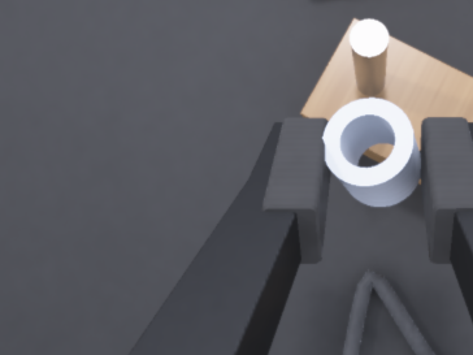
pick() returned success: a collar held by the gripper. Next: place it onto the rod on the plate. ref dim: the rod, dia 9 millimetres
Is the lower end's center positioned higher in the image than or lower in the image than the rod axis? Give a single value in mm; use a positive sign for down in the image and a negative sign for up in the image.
30.5
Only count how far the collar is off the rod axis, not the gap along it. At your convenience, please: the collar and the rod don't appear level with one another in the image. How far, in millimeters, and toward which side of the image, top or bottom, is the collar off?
Toward the bottom, 30.5 mm
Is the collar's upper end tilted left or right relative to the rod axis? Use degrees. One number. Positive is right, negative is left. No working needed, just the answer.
-10
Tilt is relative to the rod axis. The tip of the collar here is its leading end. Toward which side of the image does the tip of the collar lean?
Right
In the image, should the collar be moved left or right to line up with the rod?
Left
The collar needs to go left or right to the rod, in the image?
Left
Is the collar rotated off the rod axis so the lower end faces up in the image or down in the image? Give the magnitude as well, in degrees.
down, 12°
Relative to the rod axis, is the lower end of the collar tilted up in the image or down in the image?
down
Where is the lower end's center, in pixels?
x=381, y=166
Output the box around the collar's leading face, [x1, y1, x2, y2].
[342, 129, 422, 207]
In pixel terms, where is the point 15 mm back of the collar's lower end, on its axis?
x=369, y=143
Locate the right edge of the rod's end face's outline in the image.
x=388, y=37
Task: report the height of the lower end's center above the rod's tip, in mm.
2.5 mm
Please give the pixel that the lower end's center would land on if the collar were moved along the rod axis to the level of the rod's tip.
x=381, y=168
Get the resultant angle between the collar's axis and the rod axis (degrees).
16°
